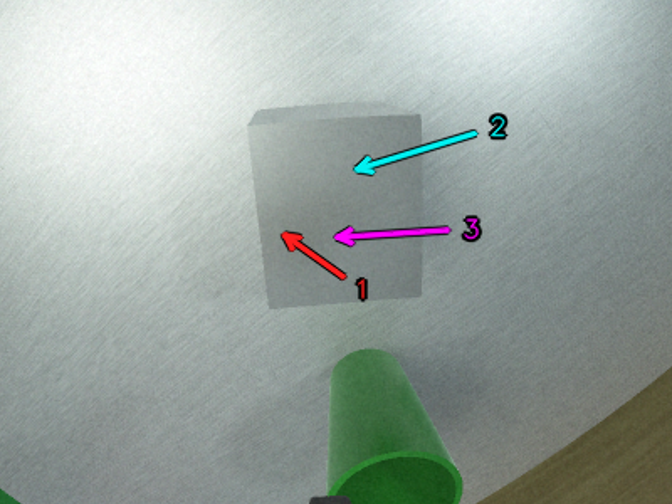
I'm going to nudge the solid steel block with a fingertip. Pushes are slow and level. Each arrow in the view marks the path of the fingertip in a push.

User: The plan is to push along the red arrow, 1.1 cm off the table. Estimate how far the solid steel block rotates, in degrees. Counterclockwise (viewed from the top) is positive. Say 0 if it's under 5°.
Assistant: -13
